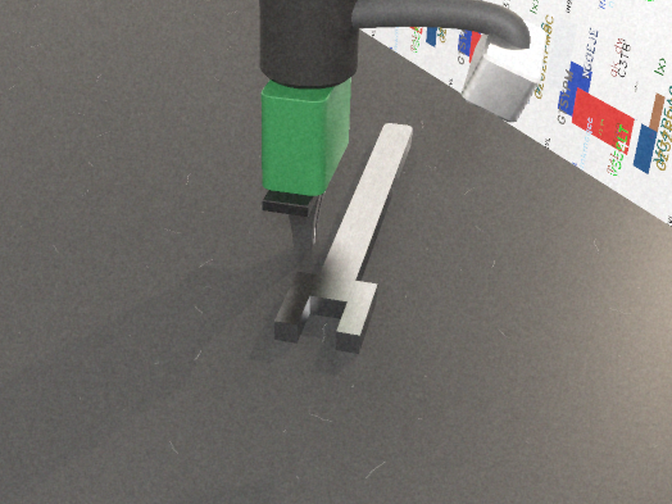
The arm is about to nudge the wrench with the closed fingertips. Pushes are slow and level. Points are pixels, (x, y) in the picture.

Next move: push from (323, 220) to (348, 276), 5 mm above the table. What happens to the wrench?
It slides, and turns counterclockwise by about 5° (seen from above).
